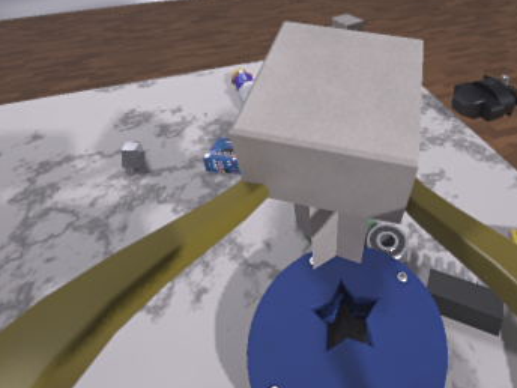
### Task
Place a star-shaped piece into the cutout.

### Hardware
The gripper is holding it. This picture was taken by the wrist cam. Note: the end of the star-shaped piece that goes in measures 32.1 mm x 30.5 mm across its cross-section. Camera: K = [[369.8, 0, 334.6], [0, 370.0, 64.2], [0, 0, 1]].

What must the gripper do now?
Tilt the star-shaped piece's top 2.6° to the left and 17.7° away from the viewer, pivoting on its leading end. Shift the star-shaped piece 3.5 mm to the right and 1.6 mm away from the viewer. Then guide it straight in.
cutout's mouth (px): x=345, y=315
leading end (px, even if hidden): x=333, y=234
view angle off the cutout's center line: 29.9°
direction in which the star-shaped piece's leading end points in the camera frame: [-0.02, 0.72, 0.69]
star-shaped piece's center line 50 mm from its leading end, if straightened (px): x=327, y=144
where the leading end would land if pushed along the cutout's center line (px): x=339, y=318
